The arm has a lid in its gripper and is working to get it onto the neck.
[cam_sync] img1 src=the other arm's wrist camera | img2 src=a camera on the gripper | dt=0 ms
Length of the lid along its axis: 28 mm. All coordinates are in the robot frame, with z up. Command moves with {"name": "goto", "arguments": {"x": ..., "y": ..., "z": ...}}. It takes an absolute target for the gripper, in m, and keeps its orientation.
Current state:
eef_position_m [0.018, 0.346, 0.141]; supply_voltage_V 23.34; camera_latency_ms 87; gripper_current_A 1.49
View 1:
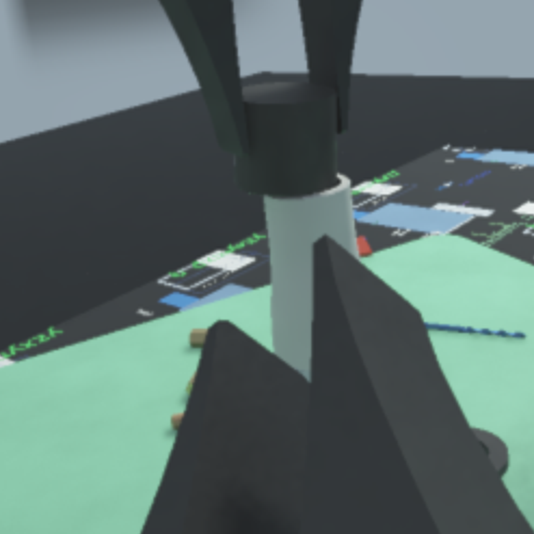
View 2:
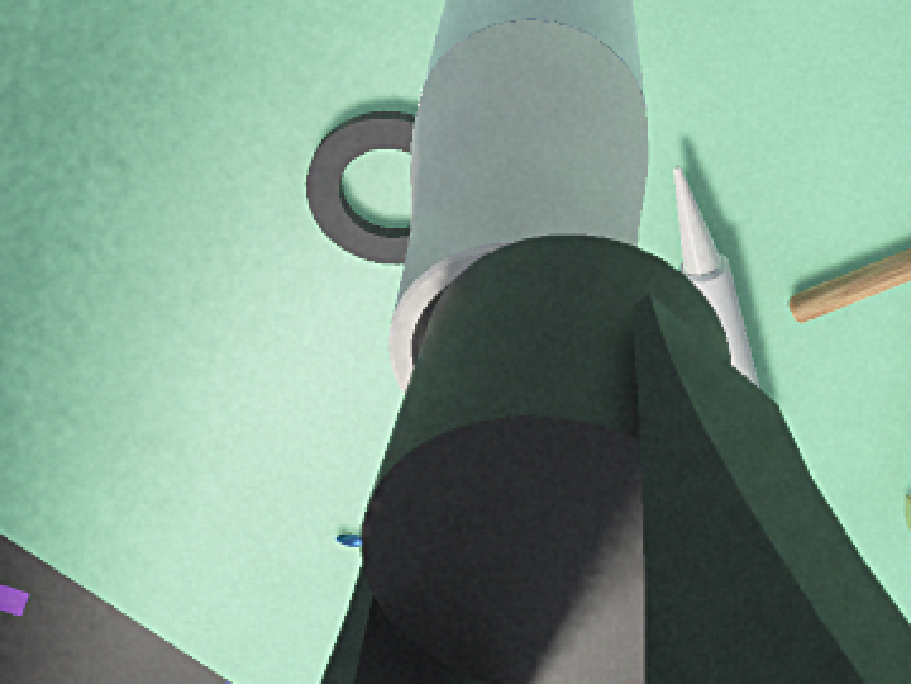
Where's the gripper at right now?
[0.018, 0.346, 0.141]
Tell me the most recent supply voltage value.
23.34 V
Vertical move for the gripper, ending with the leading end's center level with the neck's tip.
{"name": "goto", "arguments": {"x": 0.018, "y": 0.346, "z": 0.139}}
